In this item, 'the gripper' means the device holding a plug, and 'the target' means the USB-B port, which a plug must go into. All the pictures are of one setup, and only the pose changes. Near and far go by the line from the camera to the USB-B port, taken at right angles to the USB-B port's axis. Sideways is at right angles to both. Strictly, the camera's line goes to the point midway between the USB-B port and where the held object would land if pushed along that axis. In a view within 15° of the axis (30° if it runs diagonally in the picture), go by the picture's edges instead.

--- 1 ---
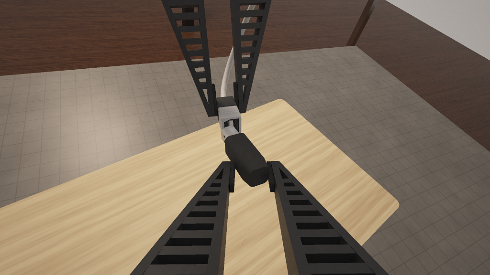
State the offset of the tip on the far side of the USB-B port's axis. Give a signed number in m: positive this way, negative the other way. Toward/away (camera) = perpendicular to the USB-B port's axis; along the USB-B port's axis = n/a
0.0007
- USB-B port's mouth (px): (231,126)
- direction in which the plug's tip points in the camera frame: [-0.41, -0.52, 0.75]

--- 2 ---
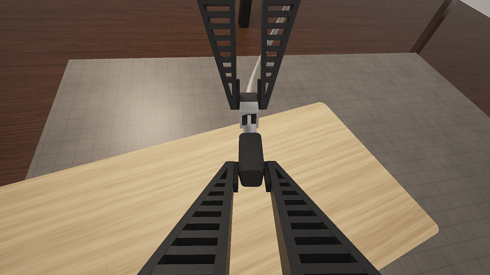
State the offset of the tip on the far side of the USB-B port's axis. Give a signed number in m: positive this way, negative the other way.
0.0000
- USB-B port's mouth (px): (249,120)
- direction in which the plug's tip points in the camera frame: [-0.01, -0.58, 0.82]

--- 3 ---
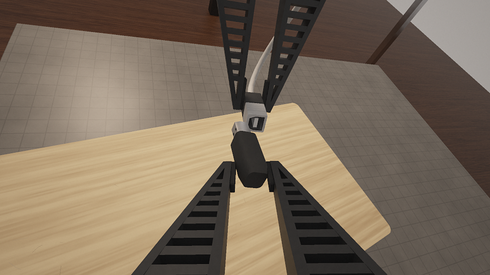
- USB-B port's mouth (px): (255,123)
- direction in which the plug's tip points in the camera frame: [-0.20, -0.64, 0.74]

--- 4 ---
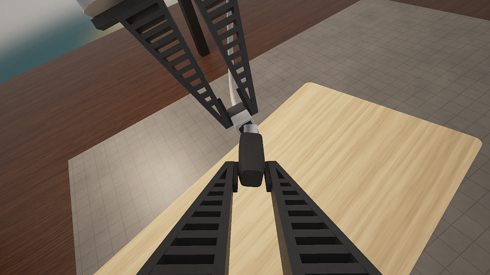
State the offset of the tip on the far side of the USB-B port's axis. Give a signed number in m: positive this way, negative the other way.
-0.0021
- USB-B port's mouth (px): (247,129)
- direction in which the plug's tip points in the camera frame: [-0.01, -0.58, 0.82]

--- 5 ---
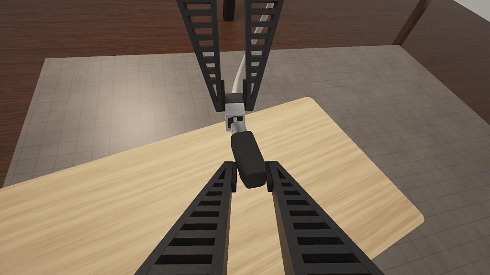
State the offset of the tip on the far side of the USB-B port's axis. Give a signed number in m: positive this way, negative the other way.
-0.0015
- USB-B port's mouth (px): (235,123)
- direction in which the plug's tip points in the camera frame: [-0.24, -0.64, 0.73]

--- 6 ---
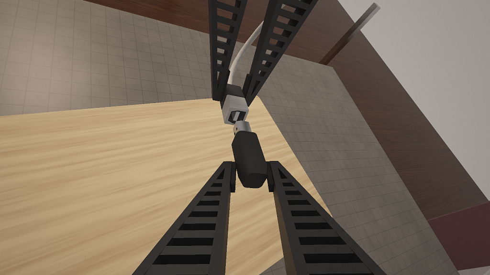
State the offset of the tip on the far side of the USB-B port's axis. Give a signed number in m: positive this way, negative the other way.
0.0025
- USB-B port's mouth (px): (236,117)
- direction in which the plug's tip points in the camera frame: [-0.18, -0.65, 0.73]

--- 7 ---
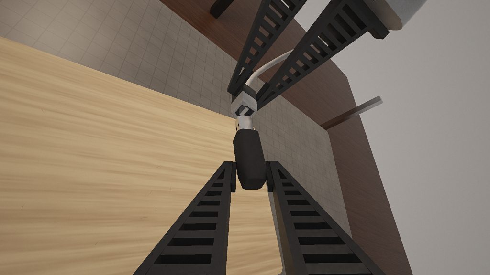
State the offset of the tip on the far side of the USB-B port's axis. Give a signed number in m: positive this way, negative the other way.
-0.0022
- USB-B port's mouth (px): (243,112)
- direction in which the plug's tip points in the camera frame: [-0.14, -0.77, 0.62]

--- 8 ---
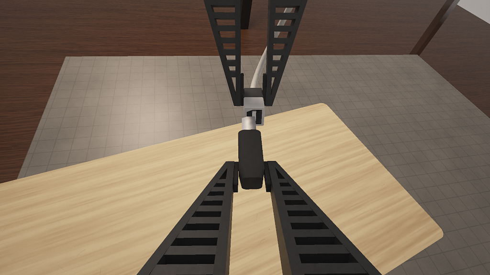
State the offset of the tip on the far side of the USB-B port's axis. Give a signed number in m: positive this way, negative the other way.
0.0002
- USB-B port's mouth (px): (254,116)
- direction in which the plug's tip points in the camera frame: [-0.03, -0.75, 0.66]
